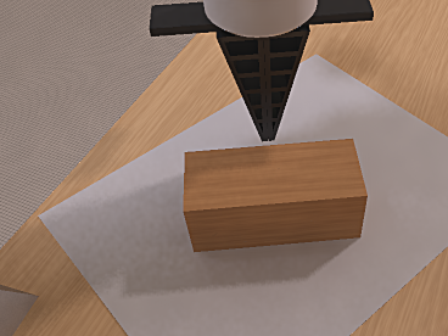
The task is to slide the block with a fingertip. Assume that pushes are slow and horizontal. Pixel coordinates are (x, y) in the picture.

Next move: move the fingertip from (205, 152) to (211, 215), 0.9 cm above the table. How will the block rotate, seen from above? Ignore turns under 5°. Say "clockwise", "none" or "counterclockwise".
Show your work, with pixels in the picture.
In the picture, it goes mostly down.
The center of mass is at (273, 195). Projected to the push's height, it's at (274, 207).
The push's line passes left of the center of mass.
Pushing down, left of the center of mass, turns it counterclockwise.
Answer: counterclockwise
